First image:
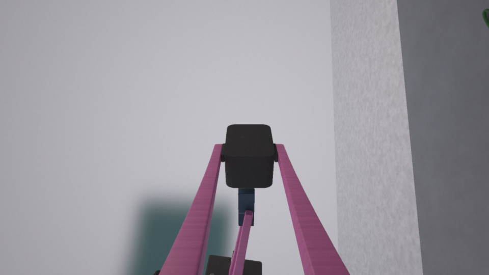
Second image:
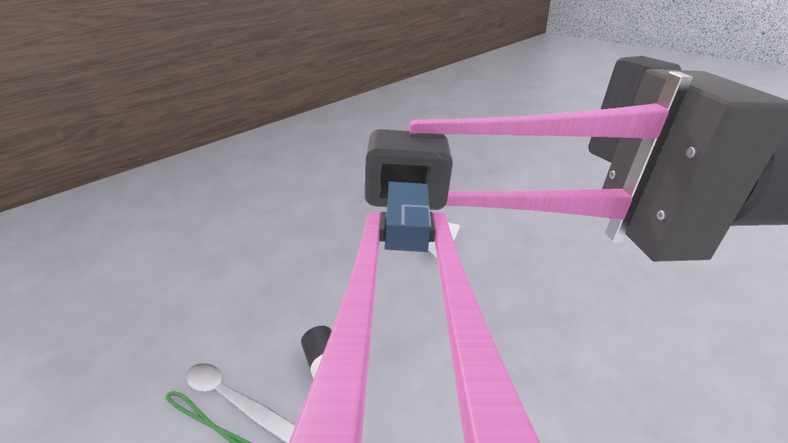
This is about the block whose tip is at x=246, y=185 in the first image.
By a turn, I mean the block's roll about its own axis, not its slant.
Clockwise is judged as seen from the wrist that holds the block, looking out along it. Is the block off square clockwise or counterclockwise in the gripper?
clockwise
